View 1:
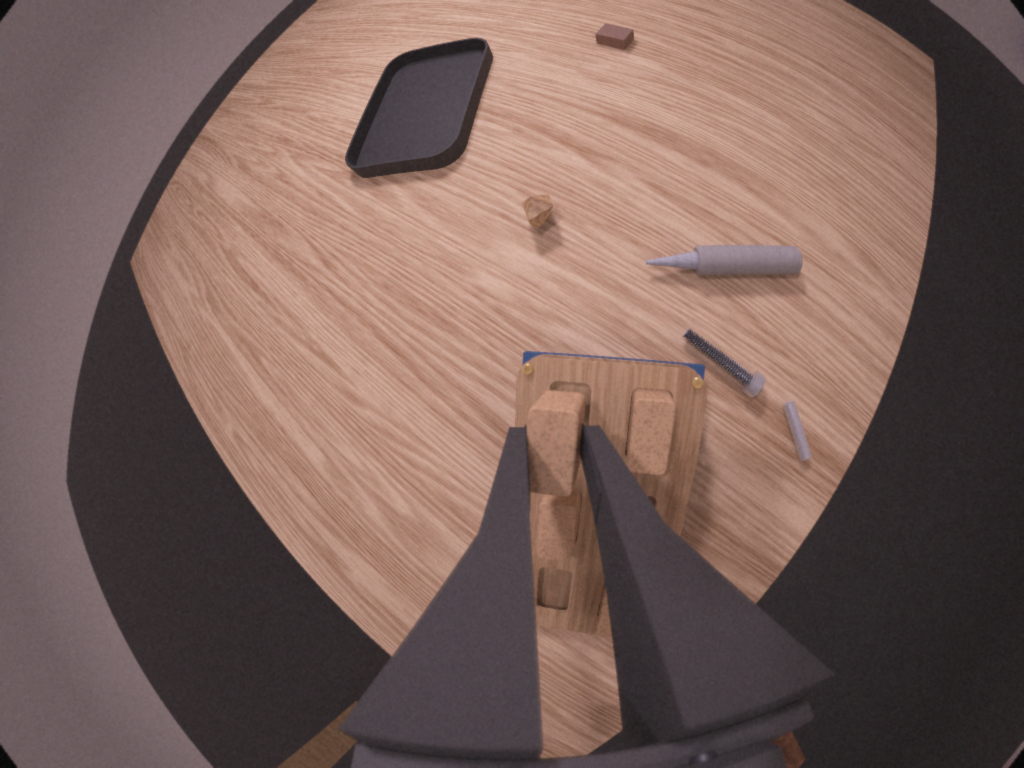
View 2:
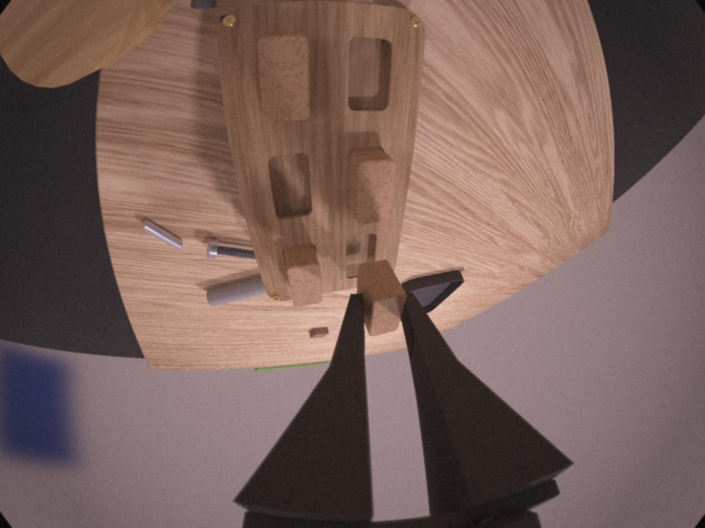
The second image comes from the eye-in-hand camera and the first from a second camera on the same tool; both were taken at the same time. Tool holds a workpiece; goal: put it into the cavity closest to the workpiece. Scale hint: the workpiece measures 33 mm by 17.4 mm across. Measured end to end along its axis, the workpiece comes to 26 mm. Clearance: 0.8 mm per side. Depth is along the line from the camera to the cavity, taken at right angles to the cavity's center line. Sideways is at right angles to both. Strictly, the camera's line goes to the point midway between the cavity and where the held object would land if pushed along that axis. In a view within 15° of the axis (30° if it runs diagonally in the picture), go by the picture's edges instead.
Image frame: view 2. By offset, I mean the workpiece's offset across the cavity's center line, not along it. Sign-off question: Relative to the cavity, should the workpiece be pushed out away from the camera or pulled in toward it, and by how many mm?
In toward the camera, 1.3 mm
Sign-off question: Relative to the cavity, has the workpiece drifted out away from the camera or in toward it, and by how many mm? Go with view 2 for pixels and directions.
Out away from the camera, 1.3 mm
